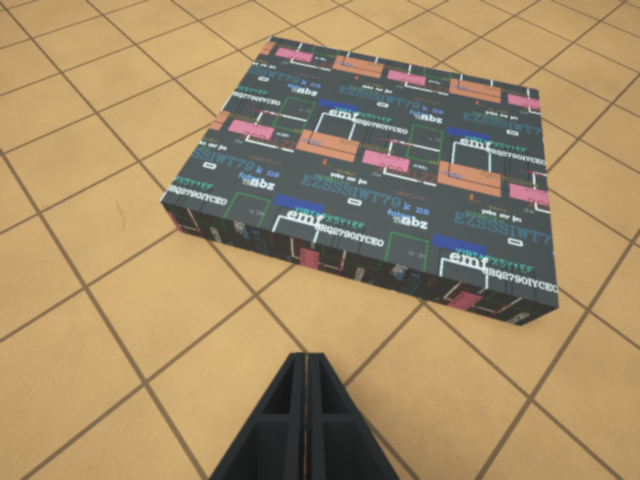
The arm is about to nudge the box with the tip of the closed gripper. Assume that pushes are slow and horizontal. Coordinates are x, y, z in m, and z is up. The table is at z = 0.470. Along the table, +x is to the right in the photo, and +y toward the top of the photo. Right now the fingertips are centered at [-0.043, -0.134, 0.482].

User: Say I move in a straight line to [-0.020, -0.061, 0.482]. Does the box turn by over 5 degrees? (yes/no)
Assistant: no
